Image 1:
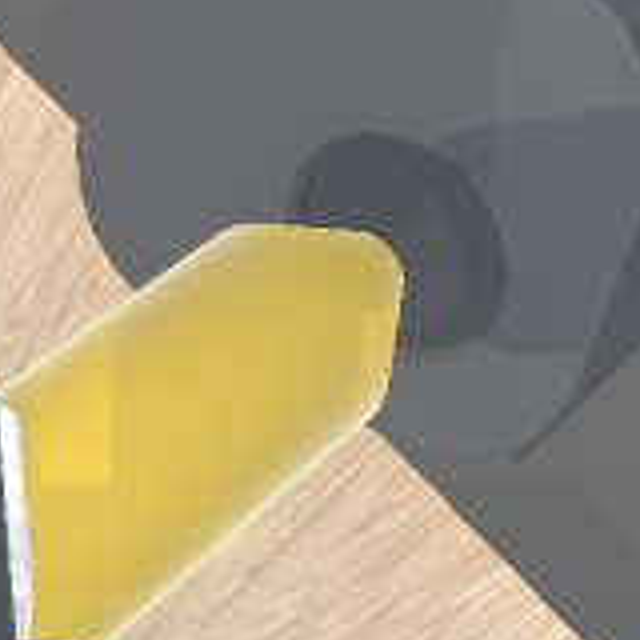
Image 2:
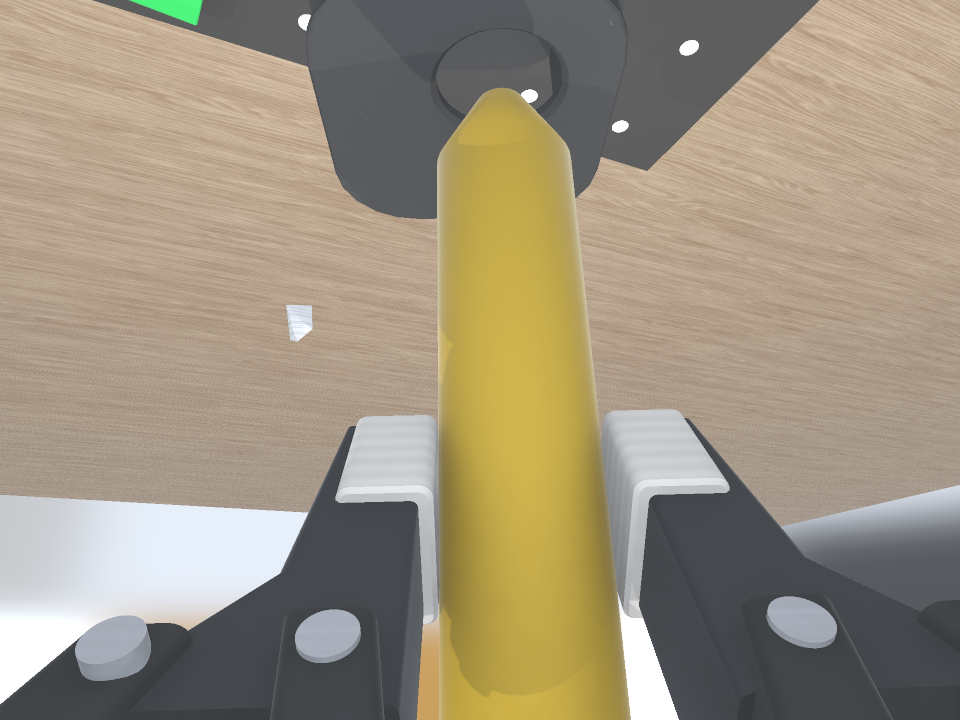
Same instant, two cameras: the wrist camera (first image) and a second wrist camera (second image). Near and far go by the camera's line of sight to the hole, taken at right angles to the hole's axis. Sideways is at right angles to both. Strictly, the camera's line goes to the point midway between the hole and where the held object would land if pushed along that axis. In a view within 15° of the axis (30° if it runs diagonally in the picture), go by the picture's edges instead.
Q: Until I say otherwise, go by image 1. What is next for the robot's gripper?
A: It's lined up and straight, so push it straight in.
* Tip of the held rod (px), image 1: (364, 272)
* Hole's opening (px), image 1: (390, 251)
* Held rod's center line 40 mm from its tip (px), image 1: (77, 495)
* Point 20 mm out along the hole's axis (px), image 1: (260, 353)
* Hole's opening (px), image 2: (499, 86)
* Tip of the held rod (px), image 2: (500, 106)
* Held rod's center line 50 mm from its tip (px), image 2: (516, 397)
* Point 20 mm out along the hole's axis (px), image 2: (504, 185)
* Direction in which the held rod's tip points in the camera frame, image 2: [-0.03, -0.91, 0.41]
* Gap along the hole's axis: 0.0042 m
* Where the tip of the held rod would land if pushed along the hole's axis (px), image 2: (499, 86)
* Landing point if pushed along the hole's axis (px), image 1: (390, 251)
